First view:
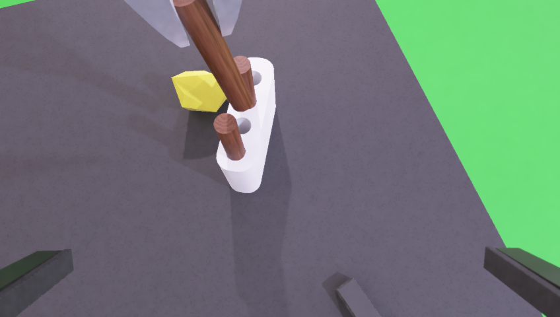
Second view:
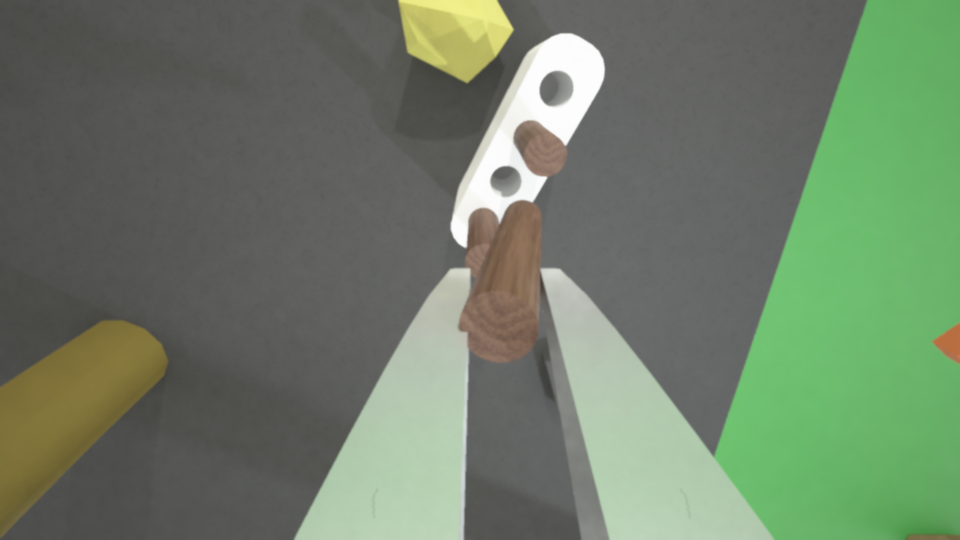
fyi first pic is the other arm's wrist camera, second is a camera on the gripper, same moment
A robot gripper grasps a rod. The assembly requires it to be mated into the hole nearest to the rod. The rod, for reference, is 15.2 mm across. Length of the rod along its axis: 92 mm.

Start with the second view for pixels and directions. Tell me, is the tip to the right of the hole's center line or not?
yes
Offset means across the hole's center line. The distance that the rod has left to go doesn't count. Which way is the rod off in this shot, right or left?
It's off to the right.
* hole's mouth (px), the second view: (505, 181)
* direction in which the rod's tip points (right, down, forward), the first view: [0.17, 0.37, 0.91]
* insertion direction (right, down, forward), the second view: [0.00, -0.41, 0.91]
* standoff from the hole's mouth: 43 mm
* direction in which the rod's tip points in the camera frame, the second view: [0.14, -0.34, 0.93]
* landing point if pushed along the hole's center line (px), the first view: (248, 129)
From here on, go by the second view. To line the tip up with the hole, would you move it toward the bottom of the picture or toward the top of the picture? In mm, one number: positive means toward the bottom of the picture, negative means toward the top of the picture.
-5
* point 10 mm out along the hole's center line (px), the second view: (506, 186)
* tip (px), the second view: (522, 218)
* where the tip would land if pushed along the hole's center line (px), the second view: (514, 191)
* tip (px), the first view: (242, 102)
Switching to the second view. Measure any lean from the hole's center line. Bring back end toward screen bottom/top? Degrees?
Toward screen bottom, 4°
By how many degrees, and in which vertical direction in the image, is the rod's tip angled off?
4° down
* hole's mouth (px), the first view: (241, 125)
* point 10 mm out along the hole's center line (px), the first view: (240, 120)
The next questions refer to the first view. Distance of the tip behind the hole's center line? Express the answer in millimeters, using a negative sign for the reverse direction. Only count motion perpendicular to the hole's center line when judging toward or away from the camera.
-5
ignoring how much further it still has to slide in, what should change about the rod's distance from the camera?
make it farther
